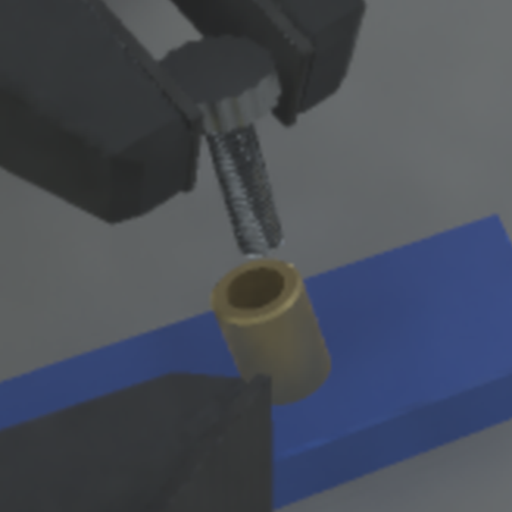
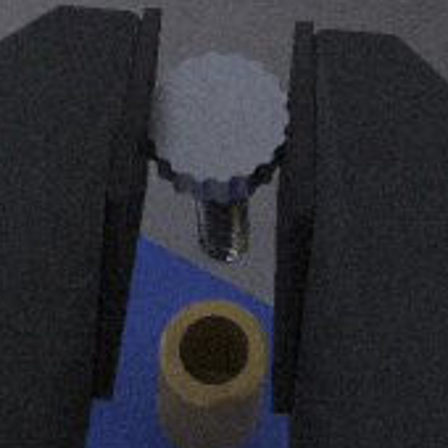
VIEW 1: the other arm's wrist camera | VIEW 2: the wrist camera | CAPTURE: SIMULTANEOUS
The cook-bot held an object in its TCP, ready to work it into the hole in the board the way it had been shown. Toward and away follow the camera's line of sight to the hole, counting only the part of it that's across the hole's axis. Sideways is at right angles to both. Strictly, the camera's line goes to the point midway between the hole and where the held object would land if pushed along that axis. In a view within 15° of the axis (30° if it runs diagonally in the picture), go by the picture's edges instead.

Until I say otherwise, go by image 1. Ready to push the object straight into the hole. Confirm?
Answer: No. Tilt the object's tail end 3.6° left, pivoting on its tip. Shift the object 2 mm left and 4 mm farther from the camera. Then push it straight in.
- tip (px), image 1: (261, 242)
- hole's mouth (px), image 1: (255, 288)
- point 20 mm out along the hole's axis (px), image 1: (192, 128)
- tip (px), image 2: (224, 239)
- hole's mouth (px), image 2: (214, 349)
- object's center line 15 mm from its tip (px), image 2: (219, 144)
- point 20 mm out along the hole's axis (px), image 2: (225, 238)
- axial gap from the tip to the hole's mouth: 9 mm
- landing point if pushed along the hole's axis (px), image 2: (219, 289)
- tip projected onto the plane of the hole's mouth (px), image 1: (287, 311)
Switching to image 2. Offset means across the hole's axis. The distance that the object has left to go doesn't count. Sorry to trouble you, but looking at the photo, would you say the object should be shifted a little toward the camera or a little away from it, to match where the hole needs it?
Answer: toward
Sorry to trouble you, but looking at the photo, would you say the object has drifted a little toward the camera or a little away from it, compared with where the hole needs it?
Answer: away
